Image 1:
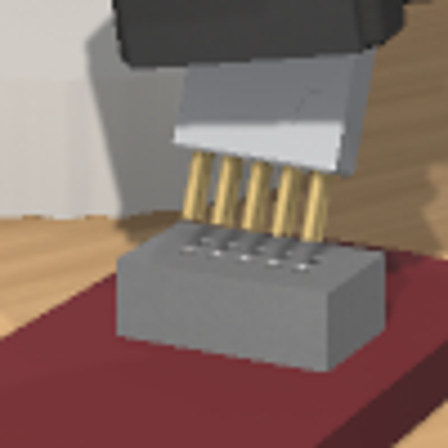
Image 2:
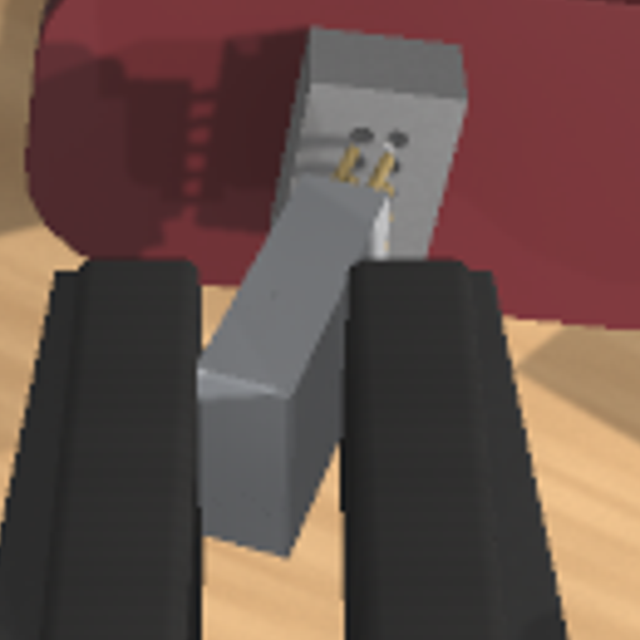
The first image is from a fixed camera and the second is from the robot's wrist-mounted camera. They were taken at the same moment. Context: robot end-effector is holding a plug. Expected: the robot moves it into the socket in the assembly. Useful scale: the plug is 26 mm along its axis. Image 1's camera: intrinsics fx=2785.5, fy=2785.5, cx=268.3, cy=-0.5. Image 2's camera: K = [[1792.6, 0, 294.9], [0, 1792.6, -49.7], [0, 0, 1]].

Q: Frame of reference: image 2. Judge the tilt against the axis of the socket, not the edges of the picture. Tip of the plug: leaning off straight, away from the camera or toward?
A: Away
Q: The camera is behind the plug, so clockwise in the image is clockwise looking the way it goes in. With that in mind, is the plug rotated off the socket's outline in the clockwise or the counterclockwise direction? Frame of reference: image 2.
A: It's rotated off in the counterclockwise direction.
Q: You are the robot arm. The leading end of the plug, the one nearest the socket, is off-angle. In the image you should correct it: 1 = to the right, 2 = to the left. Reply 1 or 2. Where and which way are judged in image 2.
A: 2
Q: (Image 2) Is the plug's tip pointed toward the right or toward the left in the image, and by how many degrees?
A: Toward the right, 19°
